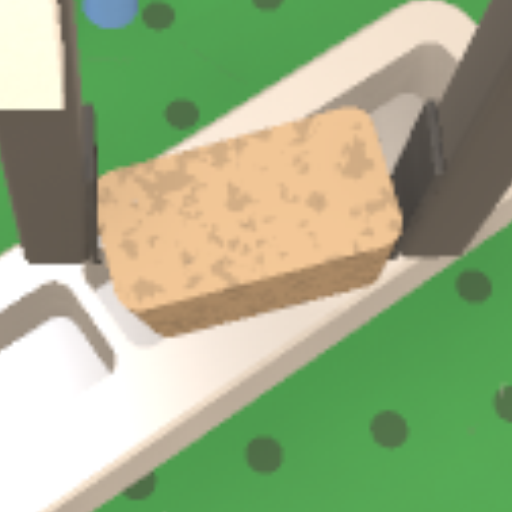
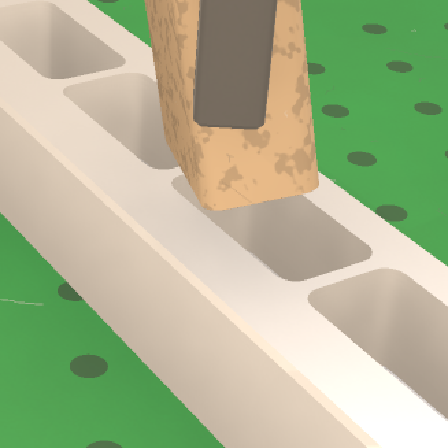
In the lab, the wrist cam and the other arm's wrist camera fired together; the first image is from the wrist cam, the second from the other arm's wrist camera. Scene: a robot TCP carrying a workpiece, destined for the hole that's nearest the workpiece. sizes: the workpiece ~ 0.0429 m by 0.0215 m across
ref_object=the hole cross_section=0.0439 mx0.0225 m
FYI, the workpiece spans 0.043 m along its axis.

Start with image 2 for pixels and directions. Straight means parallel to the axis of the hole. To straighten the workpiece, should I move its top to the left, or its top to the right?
Top to the right
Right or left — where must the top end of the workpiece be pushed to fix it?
It must be pushed to the right.
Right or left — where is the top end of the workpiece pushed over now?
It is pushed over to the left.
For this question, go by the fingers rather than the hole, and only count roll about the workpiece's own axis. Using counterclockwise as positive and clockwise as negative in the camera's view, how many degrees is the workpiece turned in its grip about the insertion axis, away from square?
+13°
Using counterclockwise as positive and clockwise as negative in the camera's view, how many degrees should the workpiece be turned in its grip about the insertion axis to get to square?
-13°
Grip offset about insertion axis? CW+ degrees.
-13°
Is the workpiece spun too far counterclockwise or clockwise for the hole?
Clockwise
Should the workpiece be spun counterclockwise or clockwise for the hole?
Counterclockwise
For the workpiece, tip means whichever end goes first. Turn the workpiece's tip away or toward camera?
away
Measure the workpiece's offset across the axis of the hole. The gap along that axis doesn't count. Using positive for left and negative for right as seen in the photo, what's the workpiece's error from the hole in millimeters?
+7 mm
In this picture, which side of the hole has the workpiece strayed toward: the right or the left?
It has strayed toward the left.
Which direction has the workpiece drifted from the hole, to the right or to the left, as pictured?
It has drifted to the left.
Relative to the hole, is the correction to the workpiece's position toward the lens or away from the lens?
Away from the lens
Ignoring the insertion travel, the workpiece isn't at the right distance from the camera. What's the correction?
Move it farther from the camera.
